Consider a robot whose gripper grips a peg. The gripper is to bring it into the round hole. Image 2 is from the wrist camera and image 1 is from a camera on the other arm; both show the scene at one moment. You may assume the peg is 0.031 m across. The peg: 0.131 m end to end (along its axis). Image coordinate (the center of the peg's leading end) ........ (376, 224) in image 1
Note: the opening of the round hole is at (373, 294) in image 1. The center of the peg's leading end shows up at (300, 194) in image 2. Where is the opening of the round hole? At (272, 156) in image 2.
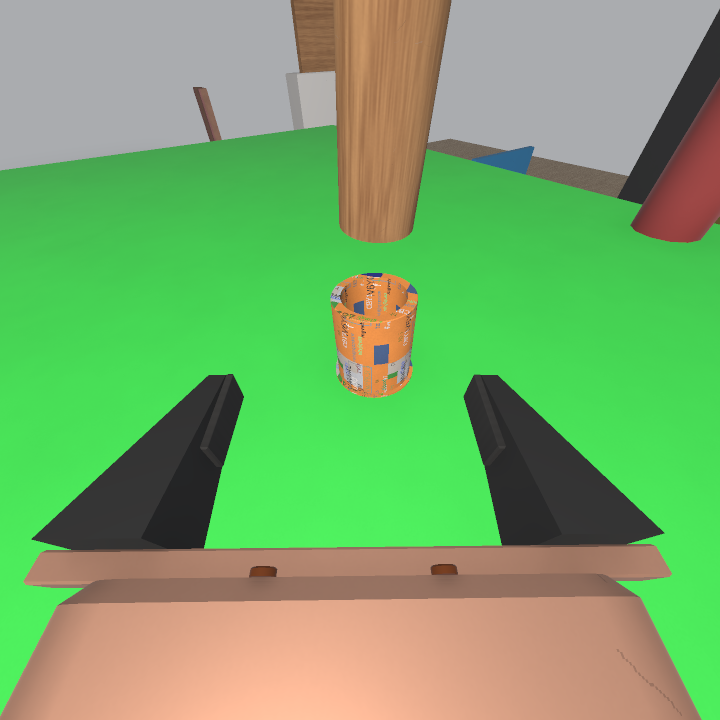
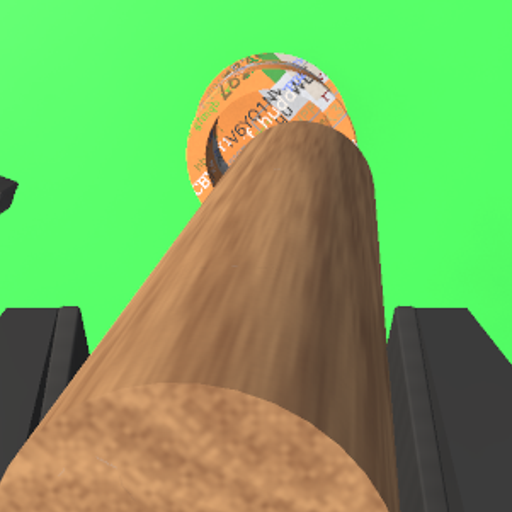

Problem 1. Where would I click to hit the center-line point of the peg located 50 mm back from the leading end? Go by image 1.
(388, 52)
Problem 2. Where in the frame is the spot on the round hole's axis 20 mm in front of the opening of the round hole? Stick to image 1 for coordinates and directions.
(374, 255)
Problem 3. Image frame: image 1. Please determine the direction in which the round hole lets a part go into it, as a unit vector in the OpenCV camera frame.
[0.03, 0.70, 0.72]
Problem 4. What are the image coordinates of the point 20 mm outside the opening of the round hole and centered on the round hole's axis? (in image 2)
(272, 169)
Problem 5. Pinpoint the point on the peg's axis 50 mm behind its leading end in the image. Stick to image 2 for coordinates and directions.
(281, 261)
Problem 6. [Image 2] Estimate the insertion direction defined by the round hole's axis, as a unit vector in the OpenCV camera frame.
[0.02, -0.26, 0.97]
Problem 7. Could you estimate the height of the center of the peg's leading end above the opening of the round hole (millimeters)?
30.3 mm
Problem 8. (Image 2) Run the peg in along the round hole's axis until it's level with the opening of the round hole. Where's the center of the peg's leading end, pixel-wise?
(296, 171)
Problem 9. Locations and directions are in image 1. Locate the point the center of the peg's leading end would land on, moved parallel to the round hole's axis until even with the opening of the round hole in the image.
(375, 286)
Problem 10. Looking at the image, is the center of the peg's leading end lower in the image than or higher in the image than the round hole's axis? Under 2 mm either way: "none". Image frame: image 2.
Lower
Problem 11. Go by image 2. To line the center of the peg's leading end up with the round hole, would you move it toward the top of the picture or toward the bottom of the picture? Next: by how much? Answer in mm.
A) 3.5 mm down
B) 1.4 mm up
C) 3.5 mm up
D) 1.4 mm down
C
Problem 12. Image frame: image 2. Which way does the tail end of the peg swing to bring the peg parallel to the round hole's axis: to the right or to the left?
Right
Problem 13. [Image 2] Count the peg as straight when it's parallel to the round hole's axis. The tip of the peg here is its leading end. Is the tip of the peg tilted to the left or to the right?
The tip is tilted to the right.
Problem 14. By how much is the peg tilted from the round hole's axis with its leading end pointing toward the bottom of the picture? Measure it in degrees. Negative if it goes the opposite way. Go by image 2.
-1.7
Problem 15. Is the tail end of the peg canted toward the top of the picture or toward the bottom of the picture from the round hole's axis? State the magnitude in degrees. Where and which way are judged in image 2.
Down, 1.7 degrees
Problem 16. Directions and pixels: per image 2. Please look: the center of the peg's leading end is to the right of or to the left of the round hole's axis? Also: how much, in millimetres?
Right, 6.0 mm
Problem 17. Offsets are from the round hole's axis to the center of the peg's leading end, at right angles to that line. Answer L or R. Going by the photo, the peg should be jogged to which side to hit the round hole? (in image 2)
L
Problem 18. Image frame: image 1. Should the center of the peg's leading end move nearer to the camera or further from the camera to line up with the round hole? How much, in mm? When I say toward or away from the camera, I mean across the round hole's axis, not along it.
Nearer, 6.9 mm
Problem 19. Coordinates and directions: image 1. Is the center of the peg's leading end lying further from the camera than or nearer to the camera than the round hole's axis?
Further
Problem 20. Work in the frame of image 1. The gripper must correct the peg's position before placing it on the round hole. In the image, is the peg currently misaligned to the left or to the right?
To the right
